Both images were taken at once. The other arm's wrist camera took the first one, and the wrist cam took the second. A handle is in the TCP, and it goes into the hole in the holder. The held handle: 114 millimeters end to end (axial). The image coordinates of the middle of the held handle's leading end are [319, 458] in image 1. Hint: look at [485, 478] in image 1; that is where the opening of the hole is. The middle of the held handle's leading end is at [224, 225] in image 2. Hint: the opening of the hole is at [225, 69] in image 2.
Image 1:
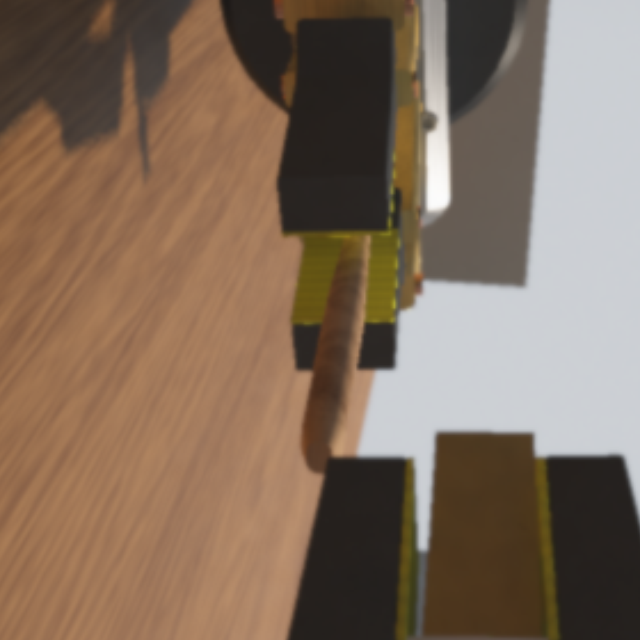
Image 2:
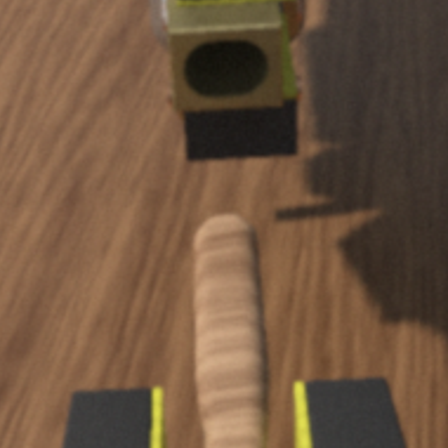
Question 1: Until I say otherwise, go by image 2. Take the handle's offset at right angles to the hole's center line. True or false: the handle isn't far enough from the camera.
False

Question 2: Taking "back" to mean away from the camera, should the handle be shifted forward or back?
forward

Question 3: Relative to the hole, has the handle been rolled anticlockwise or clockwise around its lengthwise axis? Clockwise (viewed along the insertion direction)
Anticlockwise

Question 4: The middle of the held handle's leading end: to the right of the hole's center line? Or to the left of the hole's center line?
Left

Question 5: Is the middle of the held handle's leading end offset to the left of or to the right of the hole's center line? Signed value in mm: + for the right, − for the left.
-1.4

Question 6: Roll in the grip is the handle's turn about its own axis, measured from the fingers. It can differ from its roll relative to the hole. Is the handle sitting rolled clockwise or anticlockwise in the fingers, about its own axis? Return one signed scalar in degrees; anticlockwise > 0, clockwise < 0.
6
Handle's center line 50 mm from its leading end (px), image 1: [353, 263]
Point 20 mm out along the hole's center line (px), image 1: [486, 386]
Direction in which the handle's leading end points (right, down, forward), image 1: [-0.04, 0.58, -0.81]
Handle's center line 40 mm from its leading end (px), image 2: [233, 393]
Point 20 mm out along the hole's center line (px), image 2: [230, 134]
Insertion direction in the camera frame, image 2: [0.02, -0.56, 0.83]
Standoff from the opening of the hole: 5.2 mm
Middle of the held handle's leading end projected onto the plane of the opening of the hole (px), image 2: [224, 207]
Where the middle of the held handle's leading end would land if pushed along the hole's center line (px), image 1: [314, 483]

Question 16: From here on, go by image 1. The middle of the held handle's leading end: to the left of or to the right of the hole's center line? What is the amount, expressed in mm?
Left, 21.4 mm

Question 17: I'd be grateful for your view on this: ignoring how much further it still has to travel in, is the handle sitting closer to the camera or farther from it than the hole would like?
farther

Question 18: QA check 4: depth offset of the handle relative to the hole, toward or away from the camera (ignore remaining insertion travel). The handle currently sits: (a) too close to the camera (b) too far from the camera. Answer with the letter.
b
